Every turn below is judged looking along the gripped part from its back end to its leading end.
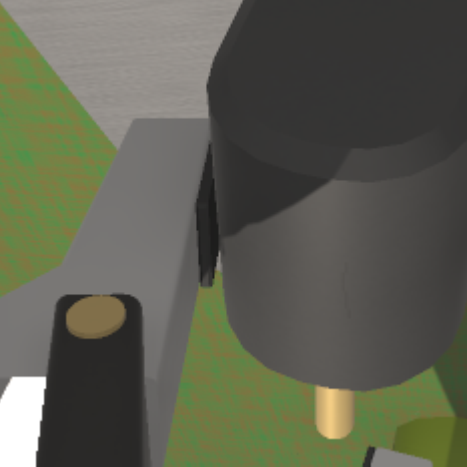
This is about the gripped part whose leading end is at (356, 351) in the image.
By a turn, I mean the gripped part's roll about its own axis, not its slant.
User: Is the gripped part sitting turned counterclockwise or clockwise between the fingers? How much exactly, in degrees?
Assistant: clockwise, 14°

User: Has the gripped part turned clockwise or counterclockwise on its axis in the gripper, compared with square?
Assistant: clockwise
